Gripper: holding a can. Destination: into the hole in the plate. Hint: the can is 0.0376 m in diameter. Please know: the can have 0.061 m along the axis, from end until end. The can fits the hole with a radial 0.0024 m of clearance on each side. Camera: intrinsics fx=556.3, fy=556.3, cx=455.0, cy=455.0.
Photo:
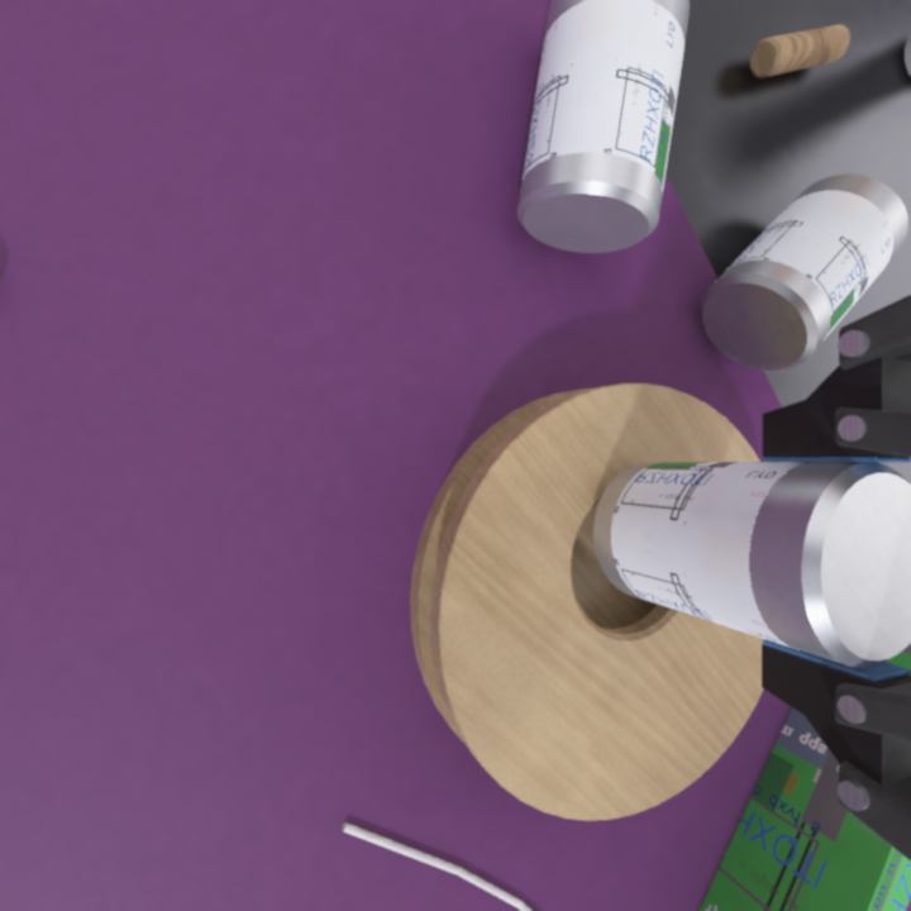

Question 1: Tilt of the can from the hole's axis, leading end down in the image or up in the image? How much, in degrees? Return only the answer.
2.0° down
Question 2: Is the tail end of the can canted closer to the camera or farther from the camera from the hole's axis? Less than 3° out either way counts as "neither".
neither
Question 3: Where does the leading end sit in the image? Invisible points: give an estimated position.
(644, 528)
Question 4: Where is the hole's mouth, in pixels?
(636, 561)
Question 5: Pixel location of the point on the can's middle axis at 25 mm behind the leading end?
(717, 540)
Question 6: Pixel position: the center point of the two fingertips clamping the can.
(778, 549)
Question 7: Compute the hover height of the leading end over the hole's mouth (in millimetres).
1.7
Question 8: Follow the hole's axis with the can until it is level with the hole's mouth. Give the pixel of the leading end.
(639, 527)
